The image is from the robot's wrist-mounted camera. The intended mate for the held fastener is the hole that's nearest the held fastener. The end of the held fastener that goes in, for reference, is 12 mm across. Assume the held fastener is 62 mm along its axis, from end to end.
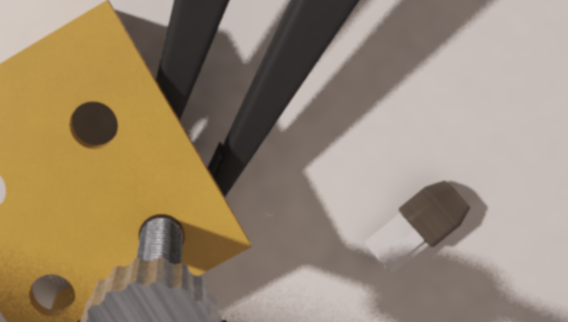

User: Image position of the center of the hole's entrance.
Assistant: [161, 236]
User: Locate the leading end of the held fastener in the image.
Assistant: [161, 237]
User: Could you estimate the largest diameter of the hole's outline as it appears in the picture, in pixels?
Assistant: 47 px
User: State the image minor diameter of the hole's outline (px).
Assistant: 44 px
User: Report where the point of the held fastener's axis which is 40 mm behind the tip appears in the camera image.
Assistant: [155, 300]
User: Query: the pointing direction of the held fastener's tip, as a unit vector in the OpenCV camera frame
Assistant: [0.00, -0.23, 0.97]
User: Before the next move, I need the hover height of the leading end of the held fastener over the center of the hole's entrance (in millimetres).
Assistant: 1 mm
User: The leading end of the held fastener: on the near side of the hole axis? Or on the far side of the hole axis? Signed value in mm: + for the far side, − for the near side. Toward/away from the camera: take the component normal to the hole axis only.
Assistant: 0
